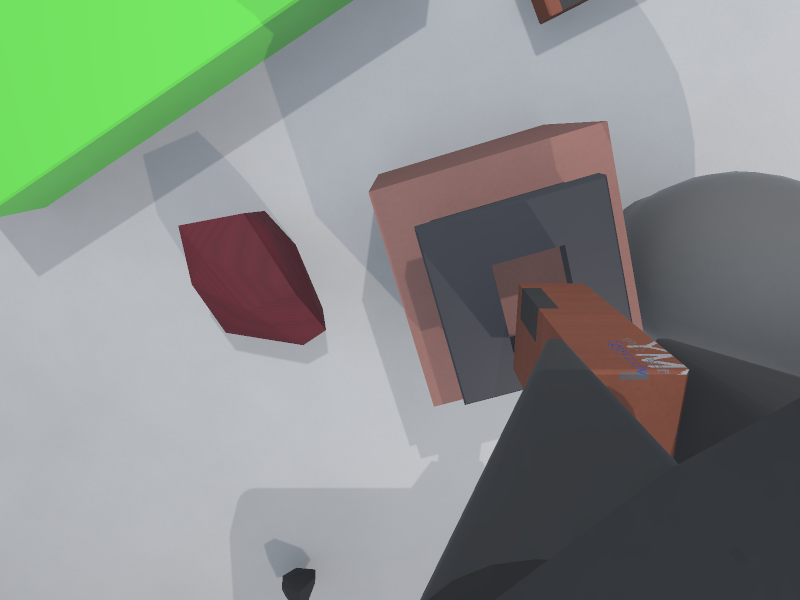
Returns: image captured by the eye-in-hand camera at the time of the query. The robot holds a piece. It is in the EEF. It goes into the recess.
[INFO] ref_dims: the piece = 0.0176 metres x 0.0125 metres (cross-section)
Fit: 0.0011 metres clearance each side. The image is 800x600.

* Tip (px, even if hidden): [547, 326]
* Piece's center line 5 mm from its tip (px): [554, 335]
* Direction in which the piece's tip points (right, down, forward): [0.00, -0.29, 0.96]
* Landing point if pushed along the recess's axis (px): [541, 318]
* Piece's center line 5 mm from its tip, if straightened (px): [554, 335]
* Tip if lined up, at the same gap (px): [544, 308]
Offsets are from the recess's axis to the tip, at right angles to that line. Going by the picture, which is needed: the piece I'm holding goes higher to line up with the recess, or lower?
higher
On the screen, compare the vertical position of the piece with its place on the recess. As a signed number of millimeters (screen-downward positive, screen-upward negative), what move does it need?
-3.6 mm
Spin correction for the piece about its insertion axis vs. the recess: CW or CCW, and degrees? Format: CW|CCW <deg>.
CCW 16.3
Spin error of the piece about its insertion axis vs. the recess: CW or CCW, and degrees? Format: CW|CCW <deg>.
CW 16.3
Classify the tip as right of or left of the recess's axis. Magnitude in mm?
Right, 0.8 mm
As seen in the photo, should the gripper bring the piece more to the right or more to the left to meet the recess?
It should bring it more to the left.
